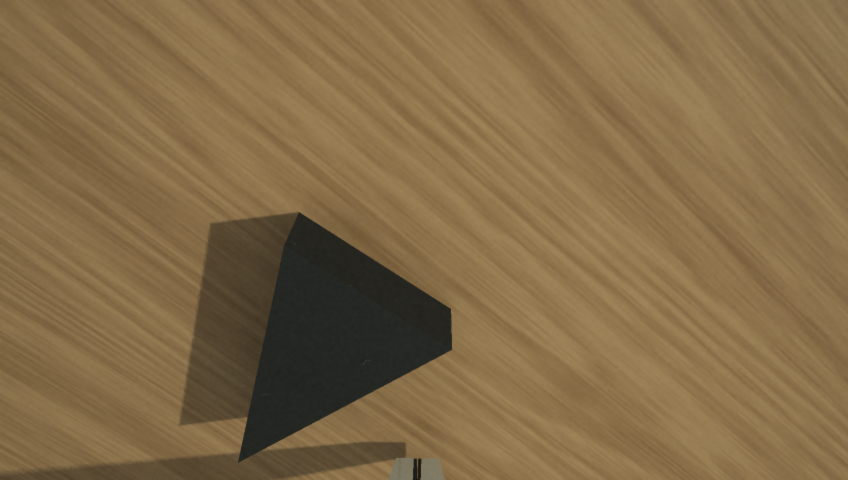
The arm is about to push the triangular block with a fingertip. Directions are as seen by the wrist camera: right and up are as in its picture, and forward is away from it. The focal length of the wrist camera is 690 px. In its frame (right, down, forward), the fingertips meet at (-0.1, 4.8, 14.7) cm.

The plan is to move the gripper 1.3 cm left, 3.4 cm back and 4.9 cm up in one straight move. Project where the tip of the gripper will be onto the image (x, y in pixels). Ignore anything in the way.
(339, 234)

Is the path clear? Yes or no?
No
